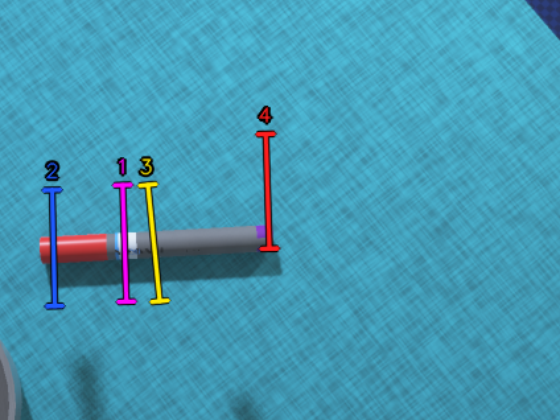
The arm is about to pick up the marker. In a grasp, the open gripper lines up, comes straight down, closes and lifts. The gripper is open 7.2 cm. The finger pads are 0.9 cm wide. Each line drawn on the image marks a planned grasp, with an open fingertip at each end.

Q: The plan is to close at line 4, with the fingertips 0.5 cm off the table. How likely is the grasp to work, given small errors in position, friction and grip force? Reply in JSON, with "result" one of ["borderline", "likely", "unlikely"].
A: {"result": "unlikely"}
